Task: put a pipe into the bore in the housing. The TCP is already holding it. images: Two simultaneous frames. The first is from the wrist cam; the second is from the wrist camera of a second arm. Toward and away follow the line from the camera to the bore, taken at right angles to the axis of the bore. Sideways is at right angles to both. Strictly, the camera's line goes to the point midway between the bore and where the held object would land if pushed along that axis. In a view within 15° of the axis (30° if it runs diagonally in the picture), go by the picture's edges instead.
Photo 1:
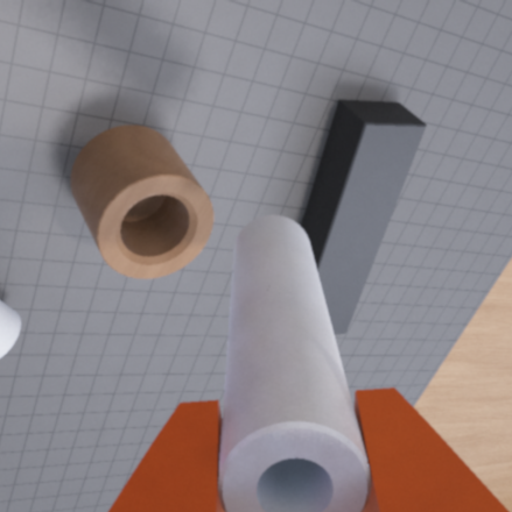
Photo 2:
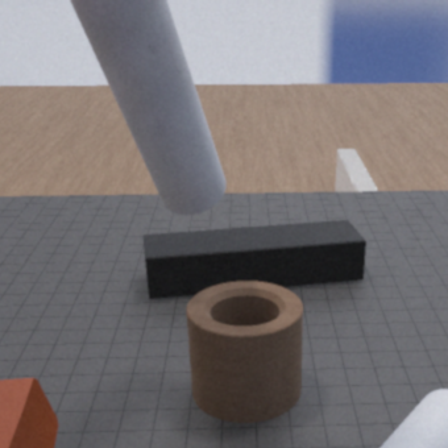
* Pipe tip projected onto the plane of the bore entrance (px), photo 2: (199, 281)
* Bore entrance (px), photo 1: (157, 229)
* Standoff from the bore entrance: 34.8 mm
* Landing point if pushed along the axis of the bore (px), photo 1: (226, 192)
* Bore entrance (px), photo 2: (244, 306)
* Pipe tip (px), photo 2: (193, 189)
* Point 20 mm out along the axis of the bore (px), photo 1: (178, 265)
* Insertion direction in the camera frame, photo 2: [0.00, 0.88, 0.48]

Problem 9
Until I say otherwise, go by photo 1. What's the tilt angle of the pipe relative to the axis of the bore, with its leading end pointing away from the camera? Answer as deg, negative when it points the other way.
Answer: 29
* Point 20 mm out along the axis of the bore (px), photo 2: (243, 251)
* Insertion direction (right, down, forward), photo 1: [-0.41, -0.65, 0.64]
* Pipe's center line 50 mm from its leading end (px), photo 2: (145, 67)
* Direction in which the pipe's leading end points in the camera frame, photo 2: [0.16, 0.51, 0.84]

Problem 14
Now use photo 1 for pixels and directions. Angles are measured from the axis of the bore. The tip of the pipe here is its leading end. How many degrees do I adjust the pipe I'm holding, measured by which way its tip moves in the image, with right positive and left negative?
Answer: -11°

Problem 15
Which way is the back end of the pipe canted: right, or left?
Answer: It's canted left.
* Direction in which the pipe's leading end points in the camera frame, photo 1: [0.00, -0.41, 0.91]
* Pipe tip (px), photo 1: (272, 252)
